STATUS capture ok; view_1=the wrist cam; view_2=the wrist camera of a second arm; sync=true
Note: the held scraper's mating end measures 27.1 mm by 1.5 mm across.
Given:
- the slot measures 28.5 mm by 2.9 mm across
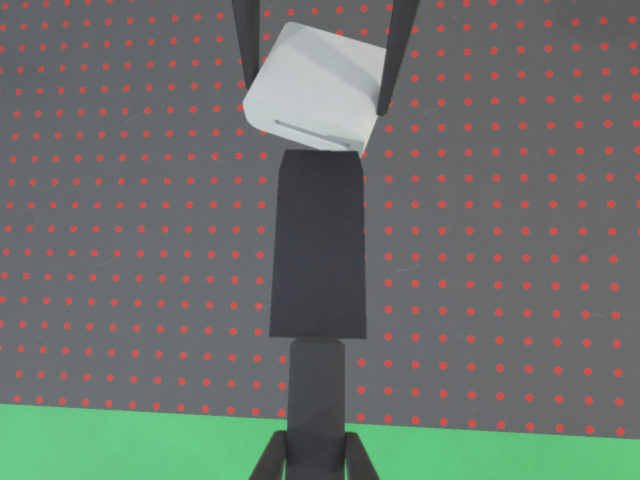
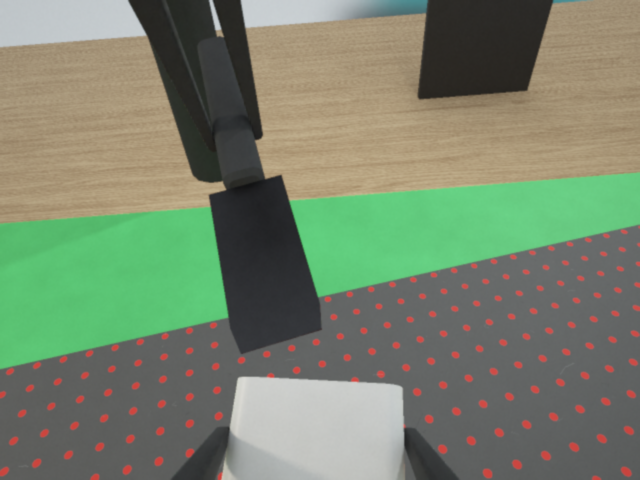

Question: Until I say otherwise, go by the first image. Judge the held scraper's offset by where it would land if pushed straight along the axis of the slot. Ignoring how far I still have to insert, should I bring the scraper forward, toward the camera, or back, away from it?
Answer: I should bring it back.
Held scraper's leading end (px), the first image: x=321, y=150
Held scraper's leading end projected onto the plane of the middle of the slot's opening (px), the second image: x=277, y=378
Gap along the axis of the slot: 10 mm
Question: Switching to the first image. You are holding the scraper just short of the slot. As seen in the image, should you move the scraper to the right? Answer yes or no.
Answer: No
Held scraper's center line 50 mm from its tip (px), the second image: x=250, y=206
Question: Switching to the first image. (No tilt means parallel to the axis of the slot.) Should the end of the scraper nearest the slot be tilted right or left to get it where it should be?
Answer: right
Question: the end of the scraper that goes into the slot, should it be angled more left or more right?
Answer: right
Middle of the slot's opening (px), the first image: x=311, y=134
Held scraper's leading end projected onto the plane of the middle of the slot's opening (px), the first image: x=332, y=126
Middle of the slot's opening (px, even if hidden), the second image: x=308, y=386
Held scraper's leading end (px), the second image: x=281, y=341
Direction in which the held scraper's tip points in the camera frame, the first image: [0.02, -0.94, 0.33]
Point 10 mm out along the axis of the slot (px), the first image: x=301, y=157
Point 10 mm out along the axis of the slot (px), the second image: x=311, y=351
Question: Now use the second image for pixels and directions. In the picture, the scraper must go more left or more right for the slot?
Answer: More right
